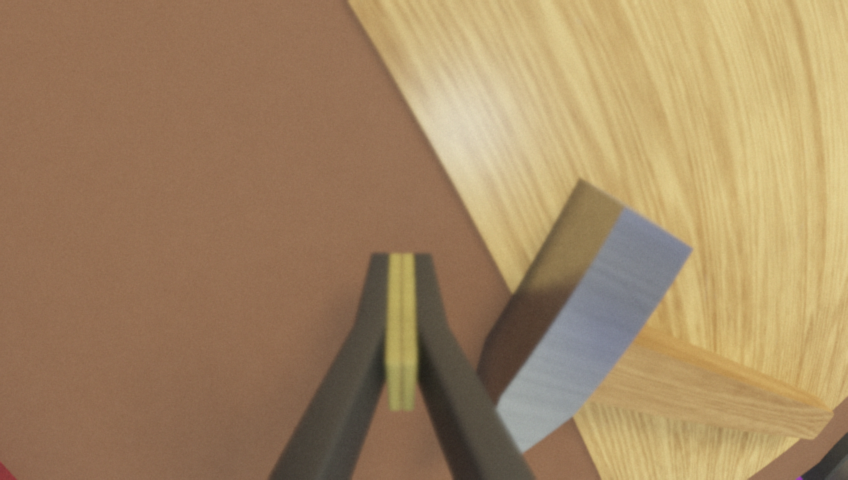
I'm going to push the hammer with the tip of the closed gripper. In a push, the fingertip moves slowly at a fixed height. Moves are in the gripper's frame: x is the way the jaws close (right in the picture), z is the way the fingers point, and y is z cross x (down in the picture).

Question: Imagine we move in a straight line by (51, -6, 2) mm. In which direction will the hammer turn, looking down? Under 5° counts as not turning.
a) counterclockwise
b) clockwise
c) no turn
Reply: b

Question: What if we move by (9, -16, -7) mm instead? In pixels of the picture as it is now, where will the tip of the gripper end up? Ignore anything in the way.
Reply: (449, 247)

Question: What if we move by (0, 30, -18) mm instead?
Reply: (401, 412)

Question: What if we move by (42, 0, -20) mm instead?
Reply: (597, 344)
